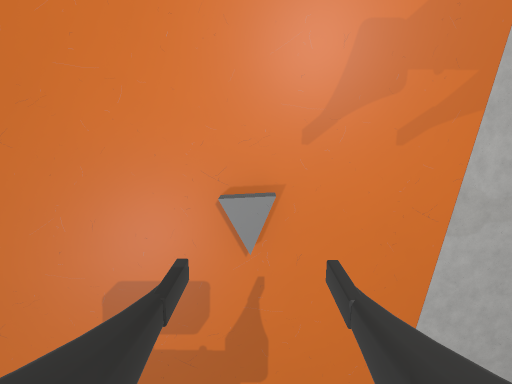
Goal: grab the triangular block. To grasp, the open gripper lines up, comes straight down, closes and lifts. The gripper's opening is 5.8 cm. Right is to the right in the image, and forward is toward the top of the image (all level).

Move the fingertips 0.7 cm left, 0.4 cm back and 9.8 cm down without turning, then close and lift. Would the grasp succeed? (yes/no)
no

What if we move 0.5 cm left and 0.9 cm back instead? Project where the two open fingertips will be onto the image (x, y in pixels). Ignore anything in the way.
[178, 289] and [313, 290]

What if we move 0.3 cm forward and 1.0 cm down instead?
[194, 253] and [320, 254]

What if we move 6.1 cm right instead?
[332, 269] and [470, 271]

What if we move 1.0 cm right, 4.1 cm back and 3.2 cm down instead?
[223, 311] and [326, 312]
